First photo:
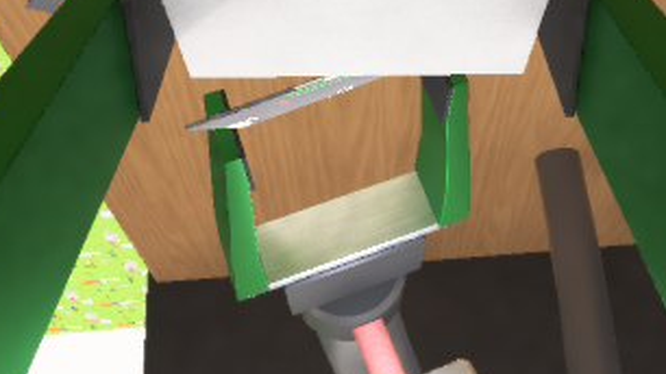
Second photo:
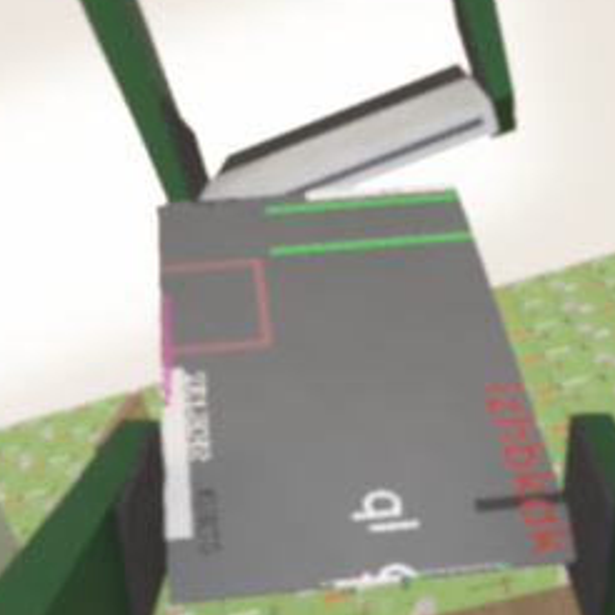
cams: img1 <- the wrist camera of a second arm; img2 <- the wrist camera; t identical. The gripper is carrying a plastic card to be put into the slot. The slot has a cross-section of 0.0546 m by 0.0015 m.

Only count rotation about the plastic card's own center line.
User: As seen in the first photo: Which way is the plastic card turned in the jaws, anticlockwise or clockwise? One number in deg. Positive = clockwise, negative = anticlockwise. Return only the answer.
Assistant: -1.5
